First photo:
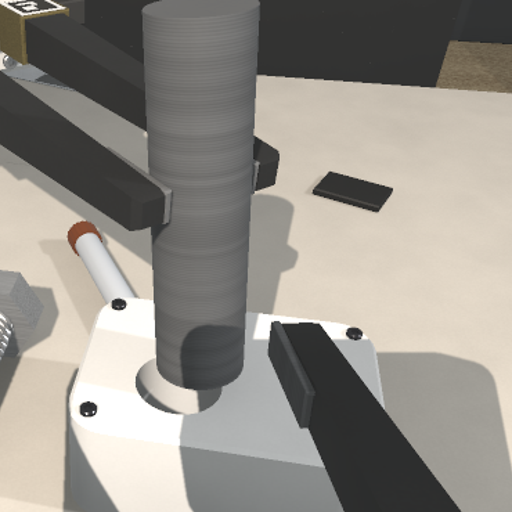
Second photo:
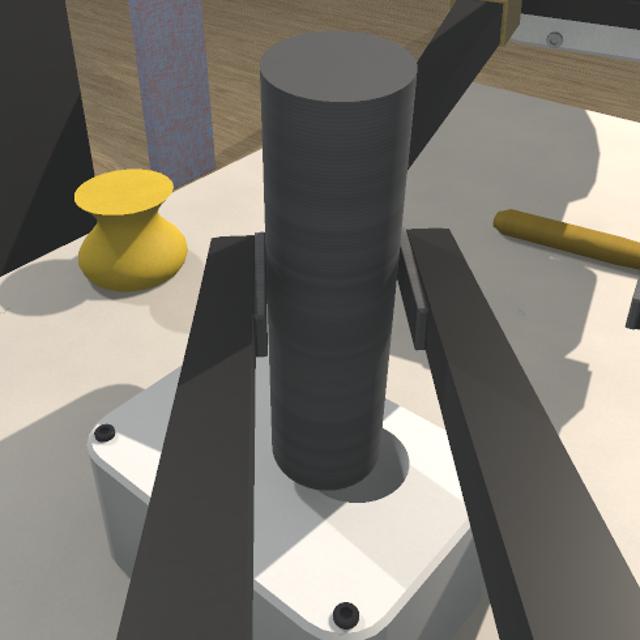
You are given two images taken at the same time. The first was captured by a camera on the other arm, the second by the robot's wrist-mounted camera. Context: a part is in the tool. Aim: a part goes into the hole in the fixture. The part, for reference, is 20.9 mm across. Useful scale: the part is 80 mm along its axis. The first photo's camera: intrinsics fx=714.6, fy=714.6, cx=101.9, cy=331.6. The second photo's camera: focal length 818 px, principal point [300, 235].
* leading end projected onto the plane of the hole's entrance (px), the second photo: [326, 459]
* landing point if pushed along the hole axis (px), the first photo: [198, 375]

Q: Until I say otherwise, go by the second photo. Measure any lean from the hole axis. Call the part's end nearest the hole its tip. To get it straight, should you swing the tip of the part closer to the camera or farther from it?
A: closer

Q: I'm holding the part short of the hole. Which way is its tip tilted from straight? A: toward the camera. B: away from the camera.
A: B

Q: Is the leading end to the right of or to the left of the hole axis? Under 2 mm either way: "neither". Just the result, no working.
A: left
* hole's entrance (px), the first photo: [178, 383]
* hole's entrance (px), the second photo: [355, 460]
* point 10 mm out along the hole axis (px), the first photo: [181, 352]
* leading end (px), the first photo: [199, 363]
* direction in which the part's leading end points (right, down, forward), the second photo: [0.00, 0.79, 0.62]
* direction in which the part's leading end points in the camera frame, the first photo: [0.07, 0.82, 0.56]

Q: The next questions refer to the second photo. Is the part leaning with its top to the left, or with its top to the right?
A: Top to the right

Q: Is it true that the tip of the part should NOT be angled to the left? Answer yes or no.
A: yes
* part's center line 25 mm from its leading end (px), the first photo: [199, 273]
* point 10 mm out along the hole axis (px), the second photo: [355, 422]
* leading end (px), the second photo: [326, 444]

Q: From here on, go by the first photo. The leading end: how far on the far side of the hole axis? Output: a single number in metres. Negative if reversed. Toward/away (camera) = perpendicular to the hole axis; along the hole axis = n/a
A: 0.003

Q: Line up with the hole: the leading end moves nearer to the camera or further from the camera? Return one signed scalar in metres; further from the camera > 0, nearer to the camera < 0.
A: -0.003
